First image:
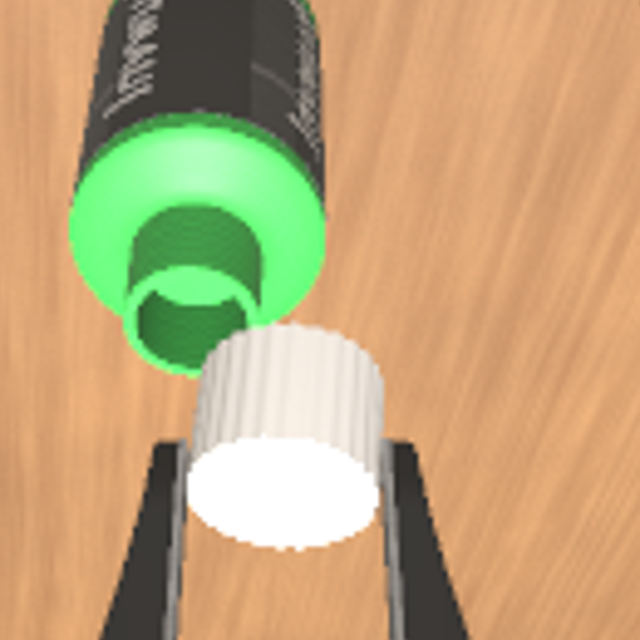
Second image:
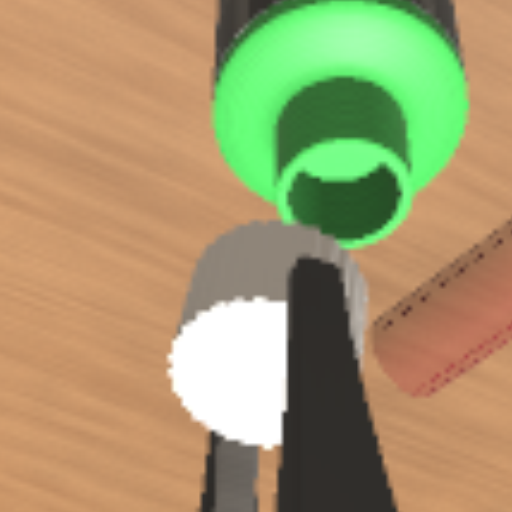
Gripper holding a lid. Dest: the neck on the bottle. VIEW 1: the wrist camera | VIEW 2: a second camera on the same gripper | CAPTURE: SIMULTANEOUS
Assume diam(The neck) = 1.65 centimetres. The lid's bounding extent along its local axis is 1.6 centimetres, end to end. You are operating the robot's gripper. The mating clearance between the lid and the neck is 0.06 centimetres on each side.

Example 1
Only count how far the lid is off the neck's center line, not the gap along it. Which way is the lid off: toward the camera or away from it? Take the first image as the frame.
Away from the camera, 3.3 mm.
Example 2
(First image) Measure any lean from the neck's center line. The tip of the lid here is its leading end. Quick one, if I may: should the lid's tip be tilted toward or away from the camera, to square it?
Away
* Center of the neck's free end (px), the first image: (191, 325)
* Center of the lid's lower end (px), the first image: (291, 386)
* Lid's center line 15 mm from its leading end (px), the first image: (282, 490)
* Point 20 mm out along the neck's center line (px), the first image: (183, 444)
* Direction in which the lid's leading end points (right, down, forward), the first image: [0.09, -0.85, 0.51]
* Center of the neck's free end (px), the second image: (344, 197)
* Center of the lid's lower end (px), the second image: (278, 295)
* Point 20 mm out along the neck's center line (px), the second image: (350, 314)
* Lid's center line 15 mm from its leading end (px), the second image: (264, 372)
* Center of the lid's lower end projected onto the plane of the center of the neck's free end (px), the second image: (278, 260)
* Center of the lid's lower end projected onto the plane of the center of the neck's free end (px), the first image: (291, 349)
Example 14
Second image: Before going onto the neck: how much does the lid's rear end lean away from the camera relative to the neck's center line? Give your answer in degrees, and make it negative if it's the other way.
-7
